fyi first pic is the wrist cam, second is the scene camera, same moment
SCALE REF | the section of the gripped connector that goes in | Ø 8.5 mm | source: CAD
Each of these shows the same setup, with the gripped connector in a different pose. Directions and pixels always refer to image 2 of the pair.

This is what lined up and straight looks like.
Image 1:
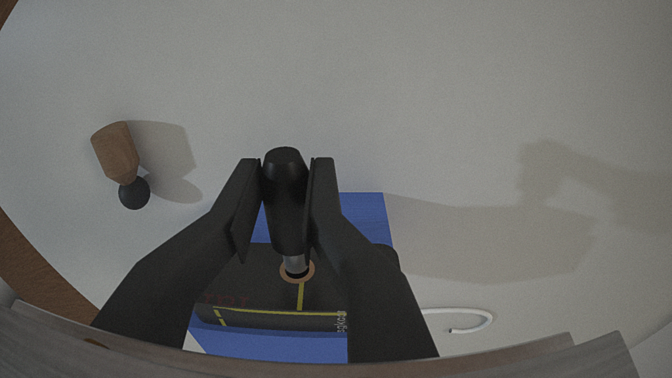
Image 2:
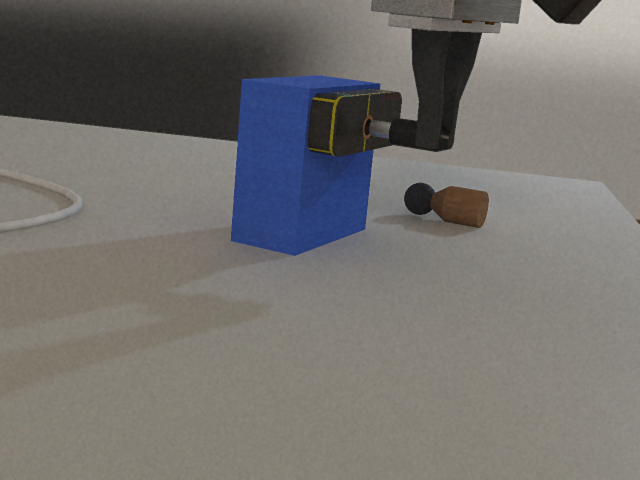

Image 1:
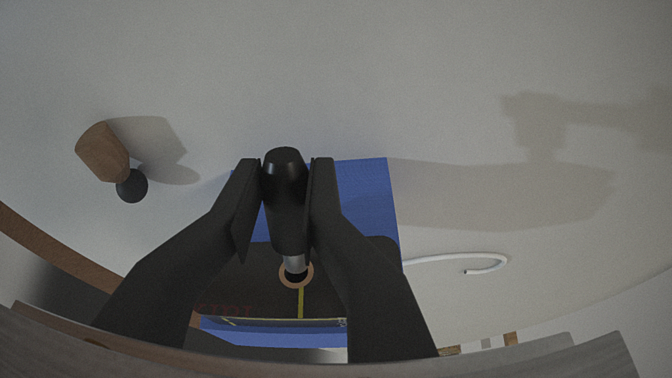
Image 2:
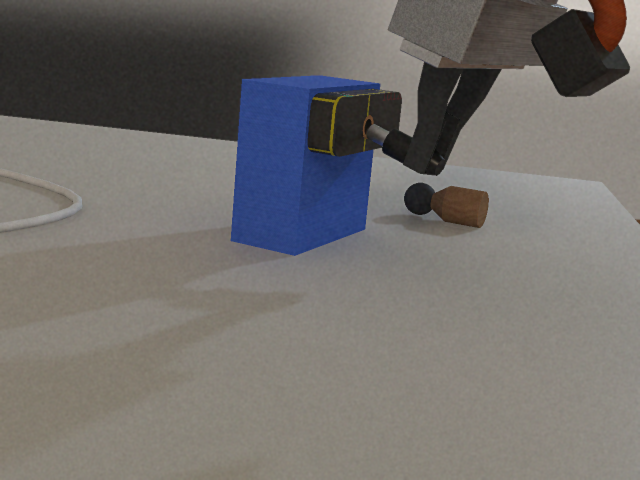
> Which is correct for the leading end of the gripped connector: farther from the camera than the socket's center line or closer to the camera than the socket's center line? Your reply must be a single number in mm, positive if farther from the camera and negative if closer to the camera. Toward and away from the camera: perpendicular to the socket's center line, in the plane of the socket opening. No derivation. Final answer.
-0.2
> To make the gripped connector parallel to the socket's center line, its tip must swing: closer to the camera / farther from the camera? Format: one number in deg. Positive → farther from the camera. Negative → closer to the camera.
-4
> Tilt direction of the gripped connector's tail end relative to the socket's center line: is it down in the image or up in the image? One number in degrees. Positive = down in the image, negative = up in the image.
17
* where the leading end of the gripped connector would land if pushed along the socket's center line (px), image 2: (367, 130)
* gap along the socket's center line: 1.2 mm

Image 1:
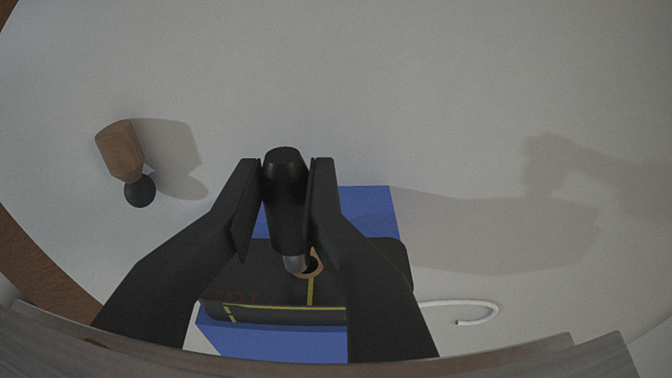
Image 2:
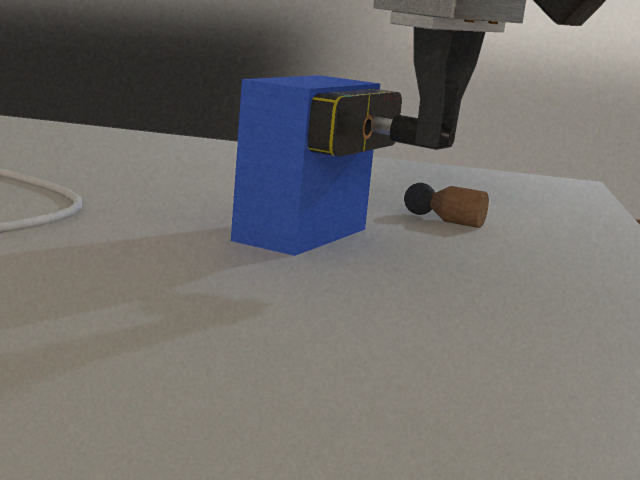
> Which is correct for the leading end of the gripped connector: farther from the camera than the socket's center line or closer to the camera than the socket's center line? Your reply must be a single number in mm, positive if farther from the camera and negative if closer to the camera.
3.0
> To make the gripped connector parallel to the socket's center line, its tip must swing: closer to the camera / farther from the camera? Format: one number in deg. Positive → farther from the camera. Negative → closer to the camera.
-1
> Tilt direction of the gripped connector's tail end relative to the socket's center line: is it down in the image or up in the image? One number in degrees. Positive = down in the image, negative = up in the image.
2
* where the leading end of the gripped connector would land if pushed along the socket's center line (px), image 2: (371, 123)
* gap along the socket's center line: 0.8 mm

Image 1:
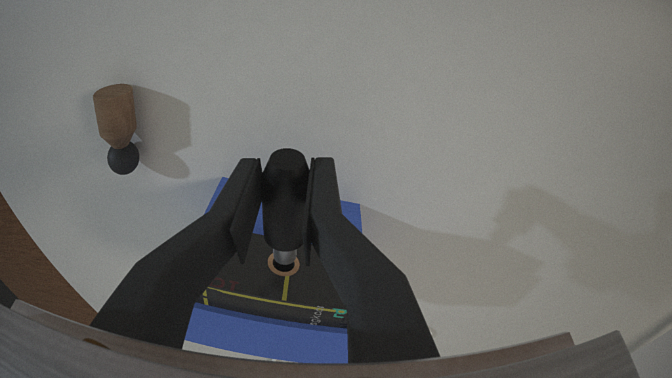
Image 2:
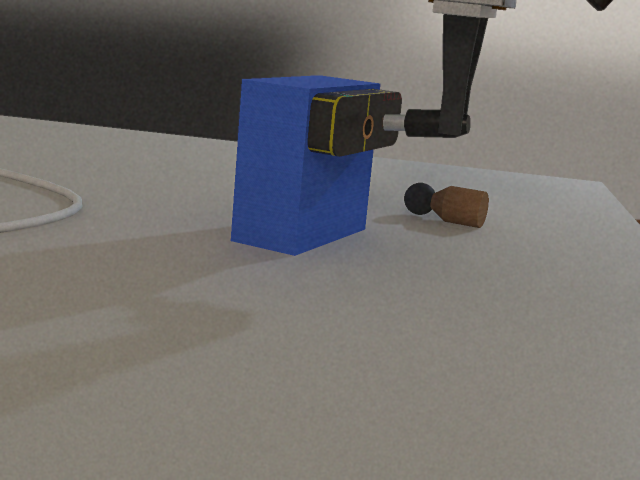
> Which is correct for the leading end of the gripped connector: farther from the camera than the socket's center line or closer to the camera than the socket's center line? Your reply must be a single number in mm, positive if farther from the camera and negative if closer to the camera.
-0.4
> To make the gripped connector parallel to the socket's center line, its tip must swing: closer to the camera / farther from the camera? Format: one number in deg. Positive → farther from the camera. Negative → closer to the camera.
5
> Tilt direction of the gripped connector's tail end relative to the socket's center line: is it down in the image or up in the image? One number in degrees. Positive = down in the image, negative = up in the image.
-7
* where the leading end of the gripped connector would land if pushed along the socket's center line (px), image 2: (368, 120)
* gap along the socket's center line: 8.5 mm

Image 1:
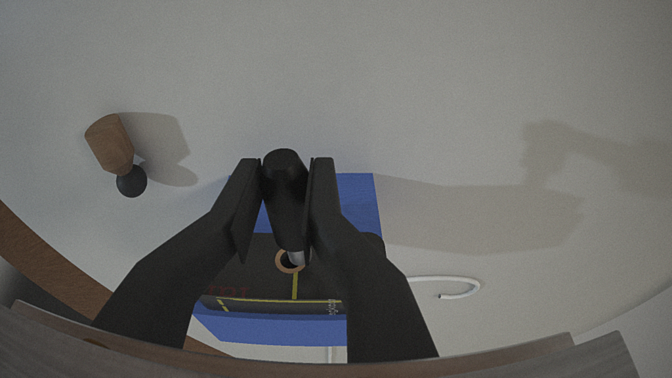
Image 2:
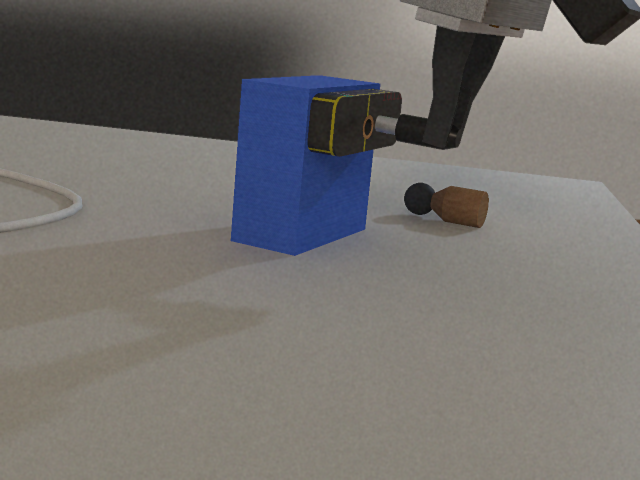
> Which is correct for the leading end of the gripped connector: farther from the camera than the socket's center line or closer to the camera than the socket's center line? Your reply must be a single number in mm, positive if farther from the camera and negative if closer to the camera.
-5.1
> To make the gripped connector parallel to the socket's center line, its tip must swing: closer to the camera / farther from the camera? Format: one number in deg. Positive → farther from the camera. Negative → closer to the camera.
2
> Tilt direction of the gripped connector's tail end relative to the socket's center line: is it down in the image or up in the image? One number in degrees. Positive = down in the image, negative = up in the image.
2
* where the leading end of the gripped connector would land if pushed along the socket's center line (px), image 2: (365, 121)
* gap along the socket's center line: 6.5 mm

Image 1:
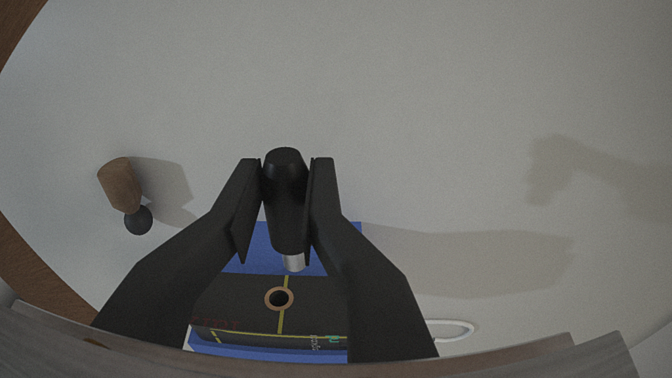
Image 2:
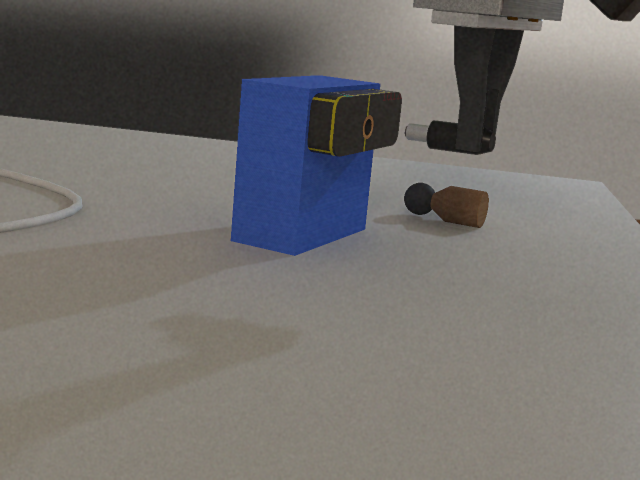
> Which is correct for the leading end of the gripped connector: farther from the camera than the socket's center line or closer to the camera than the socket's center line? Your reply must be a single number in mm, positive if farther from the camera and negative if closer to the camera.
-10.4
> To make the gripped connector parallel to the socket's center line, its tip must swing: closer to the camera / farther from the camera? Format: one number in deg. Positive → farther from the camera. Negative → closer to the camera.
-1
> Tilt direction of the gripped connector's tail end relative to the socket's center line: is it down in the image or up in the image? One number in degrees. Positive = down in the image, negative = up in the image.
-1
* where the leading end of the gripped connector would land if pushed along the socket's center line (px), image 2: (360, 123)
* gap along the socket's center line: 26.9 mm
